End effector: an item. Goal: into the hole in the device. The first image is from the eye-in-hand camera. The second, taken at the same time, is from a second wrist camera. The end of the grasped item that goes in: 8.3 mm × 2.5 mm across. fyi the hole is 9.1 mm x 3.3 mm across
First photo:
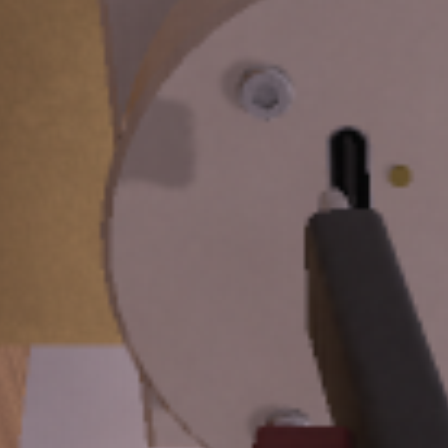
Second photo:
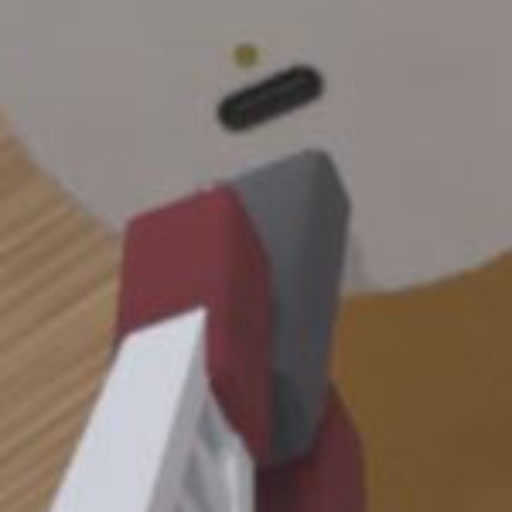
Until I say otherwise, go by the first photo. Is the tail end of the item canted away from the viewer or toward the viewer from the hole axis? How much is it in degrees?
Toward, 1.3 deg
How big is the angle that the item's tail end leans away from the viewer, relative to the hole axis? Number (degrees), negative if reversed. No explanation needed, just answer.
-1.3
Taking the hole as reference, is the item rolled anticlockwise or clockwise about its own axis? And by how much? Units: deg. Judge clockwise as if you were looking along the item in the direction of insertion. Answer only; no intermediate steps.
Clockwise, 2.4 deg
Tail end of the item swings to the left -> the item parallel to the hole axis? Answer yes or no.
Yes
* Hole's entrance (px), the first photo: (350, 176)
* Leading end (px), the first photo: (331, 232)
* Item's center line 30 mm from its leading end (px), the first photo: (390, 419)
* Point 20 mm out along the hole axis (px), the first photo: (341, 286)
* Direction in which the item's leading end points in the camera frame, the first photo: [-0.17, -0.55, 0.82]
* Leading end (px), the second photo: (276, 174)
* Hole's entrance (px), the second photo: (269, 98)
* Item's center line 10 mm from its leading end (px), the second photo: (266, 219)
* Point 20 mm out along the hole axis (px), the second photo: (270, 222)
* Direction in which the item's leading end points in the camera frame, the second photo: [0.09, -0.40, 0.91]
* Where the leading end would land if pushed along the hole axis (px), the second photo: (276, 110)
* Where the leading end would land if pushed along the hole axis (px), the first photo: (336, 176)
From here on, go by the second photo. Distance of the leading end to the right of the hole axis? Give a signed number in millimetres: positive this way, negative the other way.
+0.5
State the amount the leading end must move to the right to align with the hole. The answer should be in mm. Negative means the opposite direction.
-0.5
